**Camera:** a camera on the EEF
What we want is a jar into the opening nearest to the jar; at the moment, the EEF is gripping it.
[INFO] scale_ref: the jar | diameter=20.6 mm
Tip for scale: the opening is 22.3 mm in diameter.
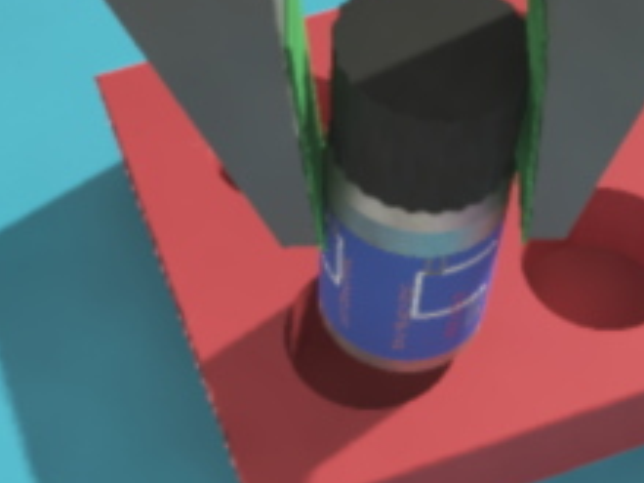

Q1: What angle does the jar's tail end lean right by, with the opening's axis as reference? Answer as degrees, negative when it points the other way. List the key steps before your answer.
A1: Bottom at (400, 312)
30 mm back along its center line: (423, 129)
If it were straight, that would be at (396, 142)
The difference has a component of 27.8 px right
At about 9.74 px/mm, that's 27.8 / 9.74 = 2.9 mm
Its tail end leans asin(2.9 / 30) = 6° that way, so its bottom points left
Answer: 6

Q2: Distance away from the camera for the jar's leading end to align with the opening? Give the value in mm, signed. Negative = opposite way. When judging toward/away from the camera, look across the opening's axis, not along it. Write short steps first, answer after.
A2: Bottom at (400, 312), opening at (371, 332)
Gap along the axis ≈ 1.1 mm
Pushed straight in, it lands at (400, 317)
Its miss has a component of 14.4 px away from the camera
Scale that way ≈ 6.76 px/mm
Offset = 14.4 / 6.76 = 2.1 mm
Answer: -2.1

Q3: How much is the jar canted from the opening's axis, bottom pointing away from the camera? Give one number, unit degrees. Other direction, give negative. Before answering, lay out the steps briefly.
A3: If it were straight, the jar would be seen about 34° from end-on
It's seen about 38° from end-on
Its tail end leans 38 - 34 = 4° away from the camera, so its bottom points toward the camera
Answer: -4

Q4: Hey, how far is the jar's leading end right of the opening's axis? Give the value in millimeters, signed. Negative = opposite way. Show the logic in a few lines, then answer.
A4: Bottom at (400, 312), opening at (371, 332)
Gap along the axis ≈ 1.1 mm
Pushed straight in, it lands at (400, 317)
Its miss has a component of 29.3 px right
Scale that way ≈ 7.83 px/mm
Offset = 29.3 / 7.83 = 3.7 mm
Answer: 3.7
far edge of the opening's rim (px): (368, 258)
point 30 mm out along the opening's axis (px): (360, 167)
